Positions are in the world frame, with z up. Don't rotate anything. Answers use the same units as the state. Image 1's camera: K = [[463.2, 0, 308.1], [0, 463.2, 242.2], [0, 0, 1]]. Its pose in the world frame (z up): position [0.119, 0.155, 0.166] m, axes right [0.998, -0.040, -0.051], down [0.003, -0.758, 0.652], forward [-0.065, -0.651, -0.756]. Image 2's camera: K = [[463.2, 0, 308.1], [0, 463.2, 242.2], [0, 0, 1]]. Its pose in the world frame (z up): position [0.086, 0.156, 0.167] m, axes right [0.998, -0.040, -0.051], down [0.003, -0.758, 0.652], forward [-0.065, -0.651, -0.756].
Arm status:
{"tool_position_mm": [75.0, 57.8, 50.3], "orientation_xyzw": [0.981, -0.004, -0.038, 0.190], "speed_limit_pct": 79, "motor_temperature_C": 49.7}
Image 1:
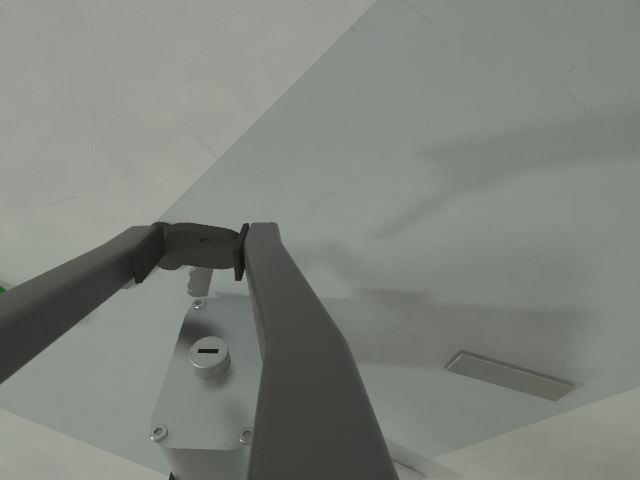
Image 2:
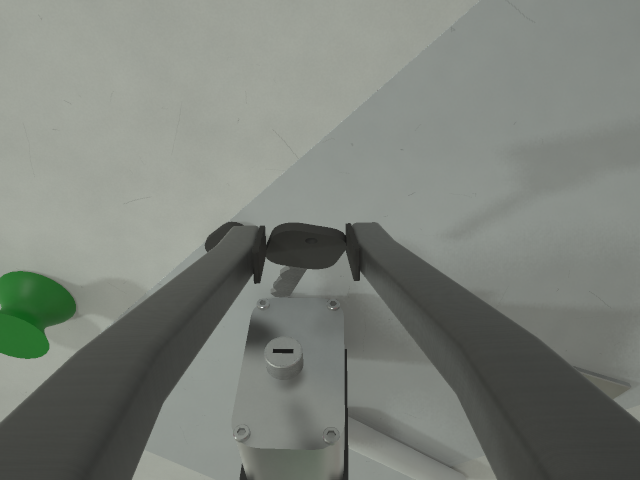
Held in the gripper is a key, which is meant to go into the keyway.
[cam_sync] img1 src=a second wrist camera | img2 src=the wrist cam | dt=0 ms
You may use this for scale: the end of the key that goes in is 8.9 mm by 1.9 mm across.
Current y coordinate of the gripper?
57.8 mm
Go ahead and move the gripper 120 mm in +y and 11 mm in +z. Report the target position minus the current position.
[0.0, 120.0, 11.0]
